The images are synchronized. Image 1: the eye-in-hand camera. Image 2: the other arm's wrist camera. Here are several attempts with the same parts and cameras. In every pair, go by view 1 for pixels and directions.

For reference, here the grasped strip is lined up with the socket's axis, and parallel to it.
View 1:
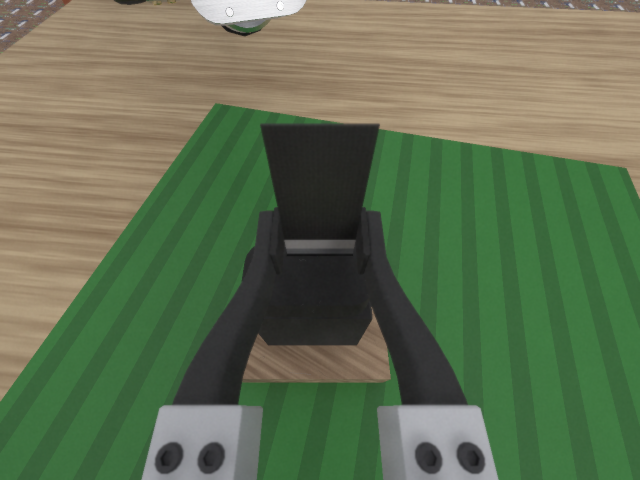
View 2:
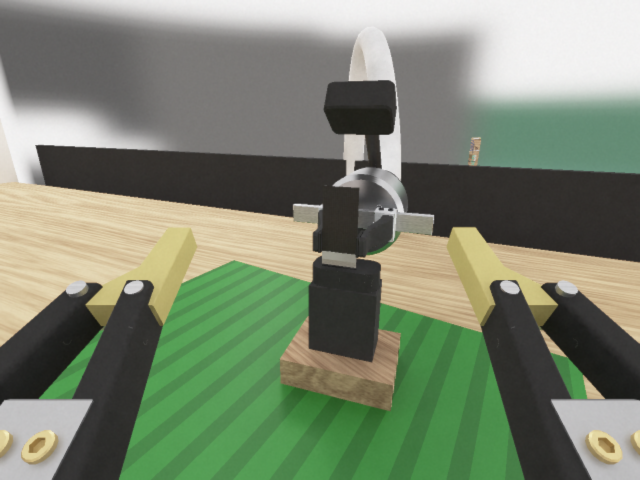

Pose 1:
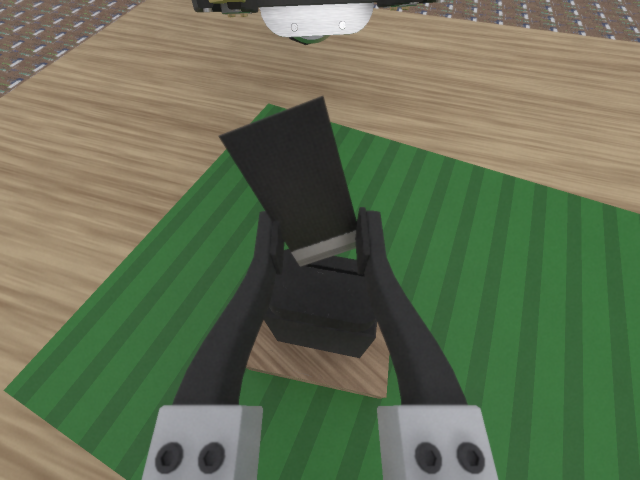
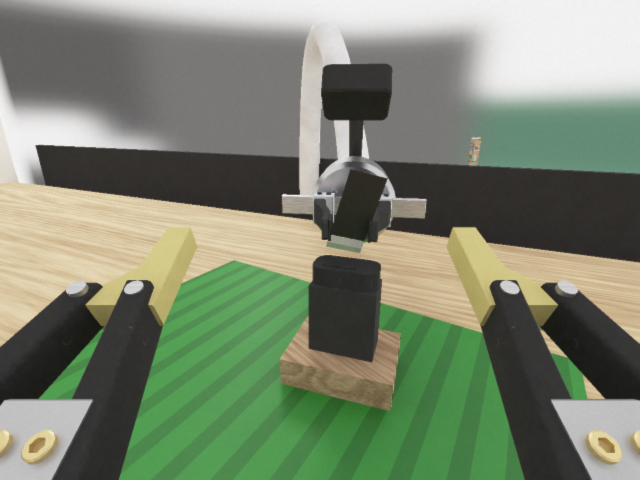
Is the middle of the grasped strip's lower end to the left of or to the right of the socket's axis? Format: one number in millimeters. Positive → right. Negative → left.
-2.8
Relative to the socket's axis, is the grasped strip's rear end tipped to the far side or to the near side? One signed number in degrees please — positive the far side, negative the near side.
+5
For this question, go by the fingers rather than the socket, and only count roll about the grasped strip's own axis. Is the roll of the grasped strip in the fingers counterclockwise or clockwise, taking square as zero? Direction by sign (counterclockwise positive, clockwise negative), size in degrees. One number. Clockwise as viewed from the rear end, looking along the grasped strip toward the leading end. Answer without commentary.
+11
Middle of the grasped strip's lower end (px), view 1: (331, 255)
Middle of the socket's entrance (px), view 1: (336, 270)
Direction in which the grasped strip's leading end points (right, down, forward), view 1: [0.27, 0.59, 0.76]

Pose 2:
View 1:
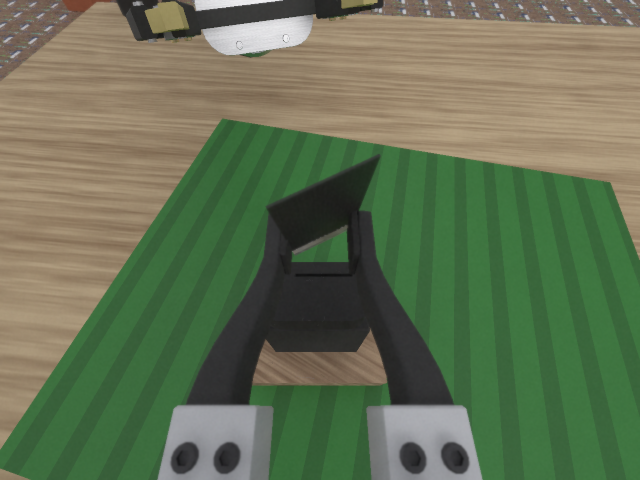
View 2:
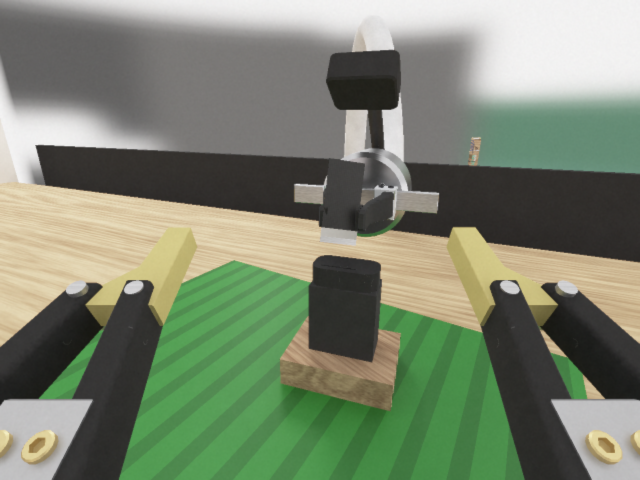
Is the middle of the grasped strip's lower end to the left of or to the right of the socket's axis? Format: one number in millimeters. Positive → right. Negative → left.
-0.6
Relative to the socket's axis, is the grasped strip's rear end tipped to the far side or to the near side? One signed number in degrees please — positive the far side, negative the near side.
-19
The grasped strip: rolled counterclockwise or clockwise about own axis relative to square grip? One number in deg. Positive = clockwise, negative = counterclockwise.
-26
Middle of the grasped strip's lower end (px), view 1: (323, 240)
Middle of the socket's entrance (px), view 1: (324, 275)
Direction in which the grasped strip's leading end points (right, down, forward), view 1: [0.01, 0.21, 0.98]

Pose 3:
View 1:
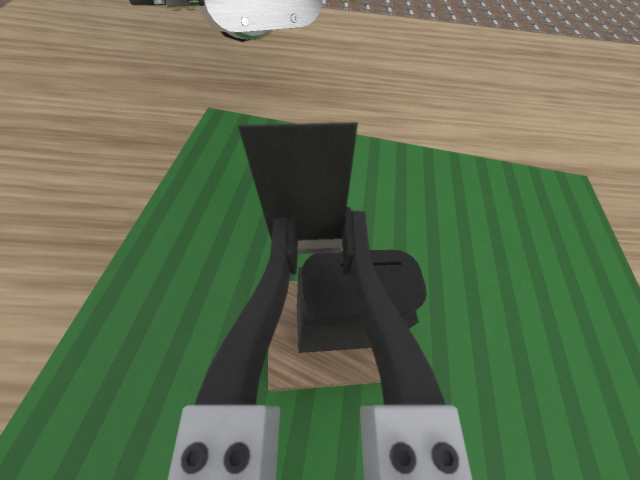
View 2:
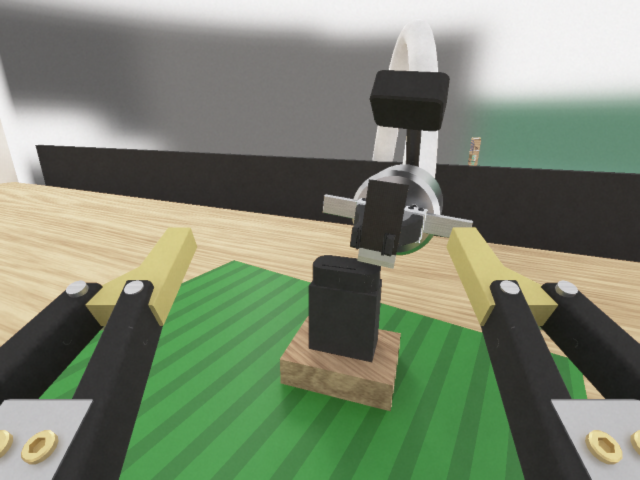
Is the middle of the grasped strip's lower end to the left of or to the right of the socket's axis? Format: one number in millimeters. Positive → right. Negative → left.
-25.7
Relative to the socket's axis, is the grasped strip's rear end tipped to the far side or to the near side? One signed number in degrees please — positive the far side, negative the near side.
-2
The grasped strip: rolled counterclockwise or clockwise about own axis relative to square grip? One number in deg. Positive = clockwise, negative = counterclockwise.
-2
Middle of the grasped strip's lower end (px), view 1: (308, 252)
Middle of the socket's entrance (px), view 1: (371, 263)
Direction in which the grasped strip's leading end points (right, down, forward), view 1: [0.00, 0.51, 0.86]

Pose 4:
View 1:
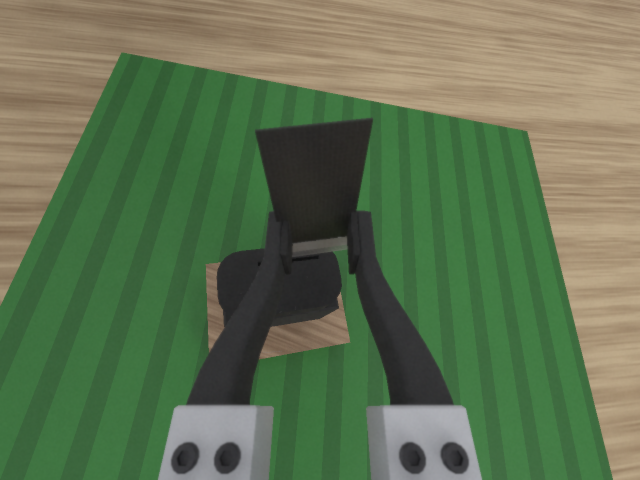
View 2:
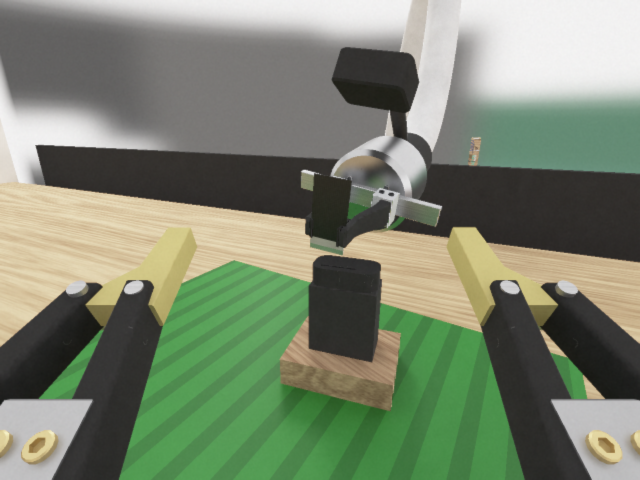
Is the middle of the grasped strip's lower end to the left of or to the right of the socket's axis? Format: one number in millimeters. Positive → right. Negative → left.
+9.5
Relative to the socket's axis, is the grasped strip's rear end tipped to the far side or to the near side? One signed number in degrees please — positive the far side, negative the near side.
+7
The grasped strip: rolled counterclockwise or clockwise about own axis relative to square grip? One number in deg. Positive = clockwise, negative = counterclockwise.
-9
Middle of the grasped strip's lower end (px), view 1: (317, 252)
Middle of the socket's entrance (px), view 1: (289, 260)
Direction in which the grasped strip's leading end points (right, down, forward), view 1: [0.00, 0.51, 0.86]

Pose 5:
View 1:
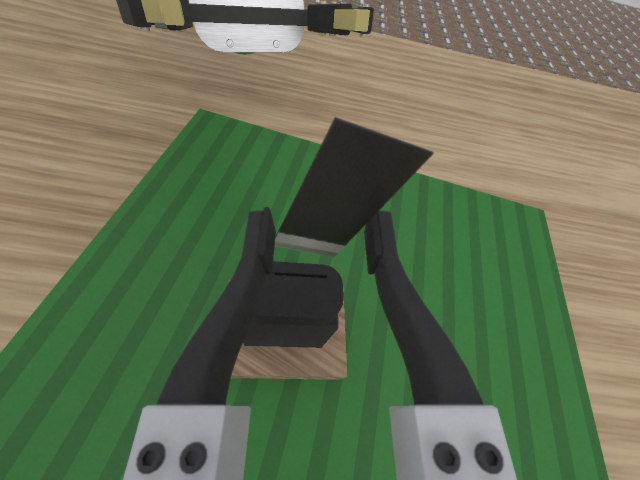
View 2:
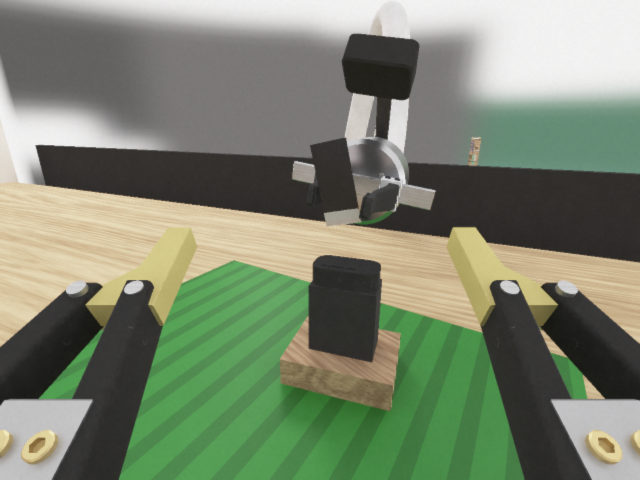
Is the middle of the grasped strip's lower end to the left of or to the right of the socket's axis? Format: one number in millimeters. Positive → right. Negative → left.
-1.2
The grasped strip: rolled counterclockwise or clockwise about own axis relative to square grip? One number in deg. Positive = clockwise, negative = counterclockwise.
0
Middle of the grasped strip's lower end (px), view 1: (304, 250)
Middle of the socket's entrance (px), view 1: (301, 275)
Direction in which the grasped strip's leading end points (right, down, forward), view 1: [-0.37, 0.47, 0.80]
